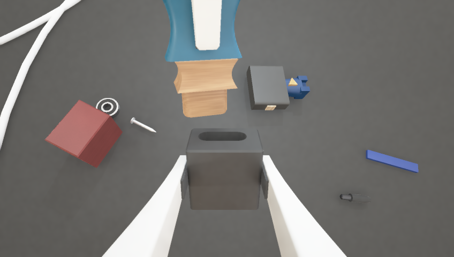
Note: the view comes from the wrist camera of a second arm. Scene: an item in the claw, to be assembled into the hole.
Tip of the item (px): [205, 112]
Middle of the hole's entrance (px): [222, 136]
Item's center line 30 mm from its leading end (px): [203, 65]
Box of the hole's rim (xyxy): [198, 131, 246, 140]
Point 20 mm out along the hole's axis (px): [222, 104]
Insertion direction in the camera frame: [0.00, 0.90, 0.44]
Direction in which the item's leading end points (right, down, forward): [0.00, 0.90, 0.44]
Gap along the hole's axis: 9 mm
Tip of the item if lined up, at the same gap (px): [222, 122]
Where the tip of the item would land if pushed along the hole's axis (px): [205, 125]

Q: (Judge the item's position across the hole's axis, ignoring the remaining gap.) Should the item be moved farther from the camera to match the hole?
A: No

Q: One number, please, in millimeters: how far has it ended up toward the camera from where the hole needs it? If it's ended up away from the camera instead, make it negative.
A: -15 mm

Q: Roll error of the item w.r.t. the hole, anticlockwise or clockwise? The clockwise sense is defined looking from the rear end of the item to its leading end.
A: Anticlockwise

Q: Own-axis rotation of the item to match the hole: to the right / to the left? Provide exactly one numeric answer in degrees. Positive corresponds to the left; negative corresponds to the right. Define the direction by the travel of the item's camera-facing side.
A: 16

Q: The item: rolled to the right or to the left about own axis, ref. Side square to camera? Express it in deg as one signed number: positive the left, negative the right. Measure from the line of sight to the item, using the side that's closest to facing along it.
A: -11

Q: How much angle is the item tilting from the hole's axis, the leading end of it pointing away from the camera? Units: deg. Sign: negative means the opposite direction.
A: 0
